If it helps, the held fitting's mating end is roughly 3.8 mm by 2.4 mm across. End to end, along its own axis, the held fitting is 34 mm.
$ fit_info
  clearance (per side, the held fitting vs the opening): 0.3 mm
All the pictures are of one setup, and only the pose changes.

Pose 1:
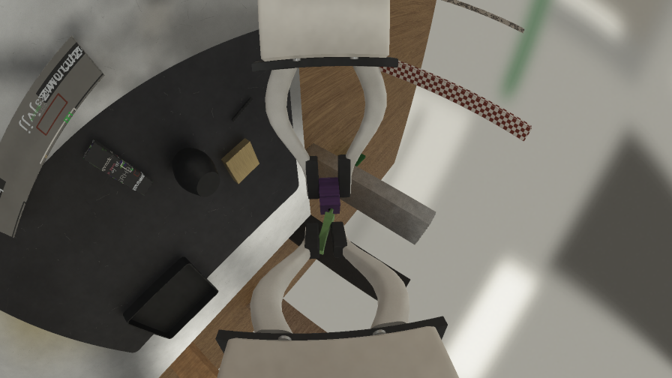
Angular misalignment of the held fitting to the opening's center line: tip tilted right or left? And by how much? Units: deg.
right, 20 degrees

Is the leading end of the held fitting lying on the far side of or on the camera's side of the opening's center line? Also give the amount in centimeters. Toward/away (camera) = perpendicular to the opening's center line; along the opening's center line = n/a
camera's side, 0.2 cm

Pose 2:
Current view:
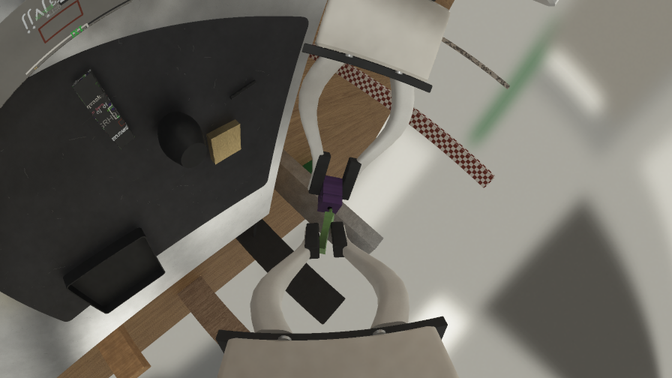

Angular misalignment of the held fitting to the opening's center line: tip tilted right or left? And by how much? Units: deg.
right, 11 degrees

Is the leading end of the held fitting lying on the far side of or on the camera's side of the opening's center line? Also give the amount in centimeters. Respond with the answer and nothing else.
0.0 cm

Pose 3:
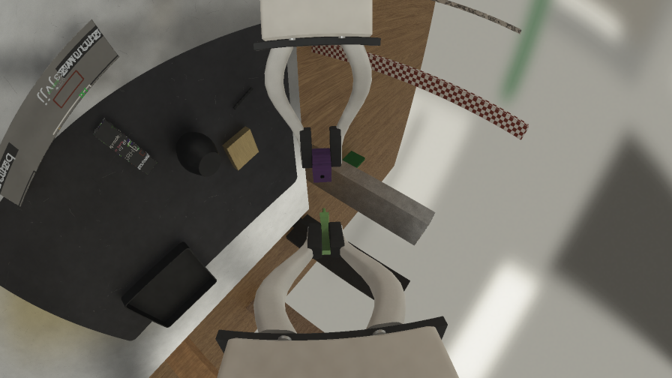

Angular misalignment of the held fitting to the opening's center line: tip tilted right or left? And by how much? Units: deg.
0 degrees

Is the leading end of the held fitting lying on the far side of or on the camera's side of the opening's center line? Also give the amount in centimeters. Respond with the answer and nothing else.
0.0 cm

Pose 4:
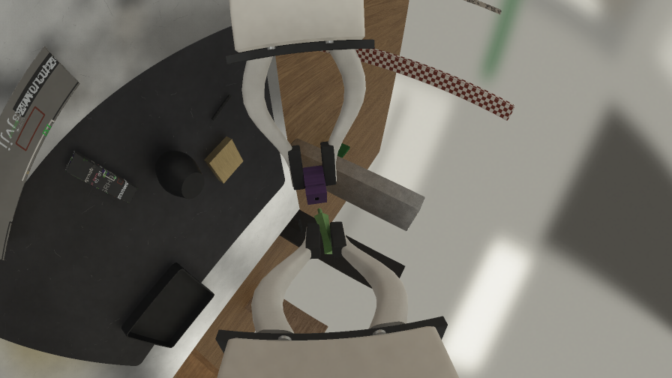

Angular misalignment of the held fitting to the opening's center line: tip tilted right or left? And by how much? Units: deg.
left, 7 degrees

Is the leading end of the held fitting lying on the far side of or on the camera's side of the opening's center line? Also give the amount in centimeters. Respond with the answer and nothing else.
far side, 0.4 cm

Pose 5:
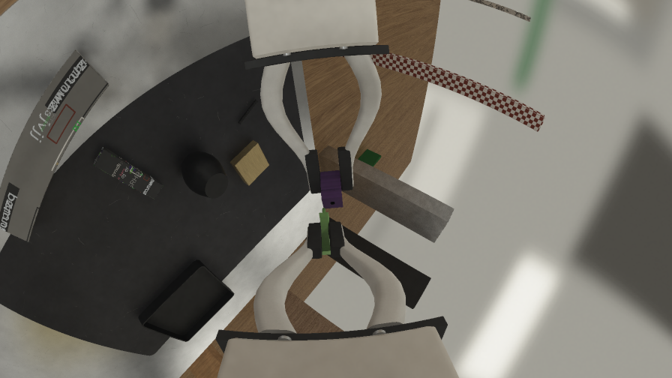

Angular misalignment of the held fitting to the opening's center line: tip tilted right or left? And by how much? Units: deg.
0 degrees

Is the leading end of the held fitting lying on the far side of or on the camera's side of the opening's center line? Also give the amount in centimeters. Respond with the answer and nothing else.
far side, 0.2 cm

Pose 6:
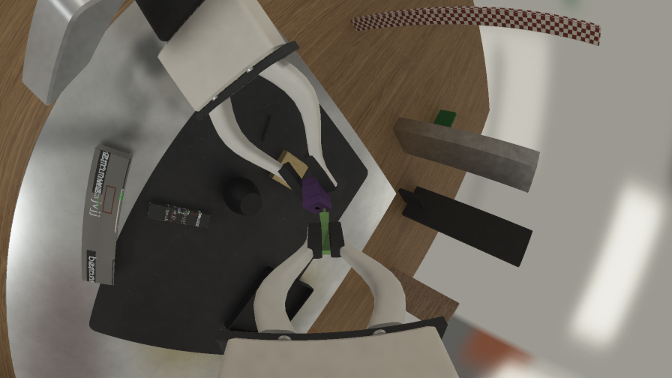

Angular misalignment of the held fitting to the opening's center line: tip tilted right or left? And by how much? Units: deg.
right, 1 degree

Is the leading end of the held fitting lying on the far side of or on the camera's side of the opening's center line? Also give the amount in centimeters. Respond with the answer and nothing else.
camera's side, 0.1 cm

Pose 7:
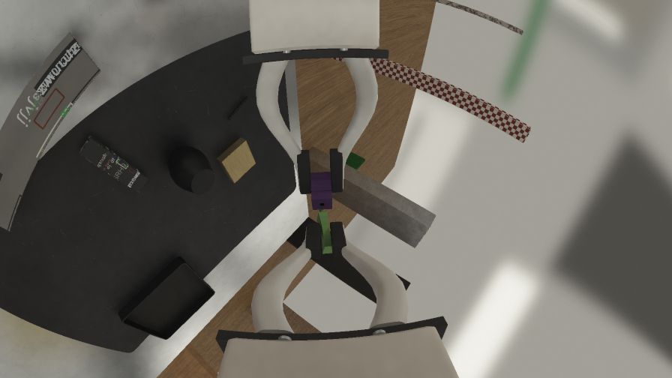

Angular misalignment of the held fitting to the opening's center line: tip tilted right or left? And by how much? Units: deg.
left, 7 degrees

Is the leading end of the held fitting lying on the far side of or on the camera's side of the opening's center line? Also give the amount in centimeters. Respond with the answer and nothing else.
far side, 0.6 cm

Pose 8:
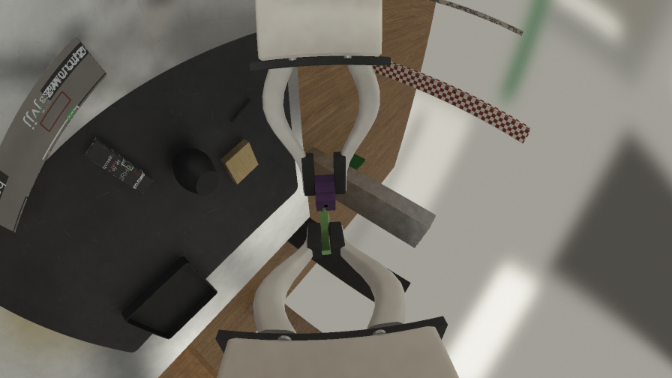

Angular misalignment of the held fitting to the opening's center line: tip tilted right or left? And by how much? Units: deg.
0 degrees

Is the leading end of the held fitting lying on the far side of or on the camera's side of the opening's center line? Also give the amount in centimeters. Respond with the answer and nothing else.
camera's side, 0.3 cm
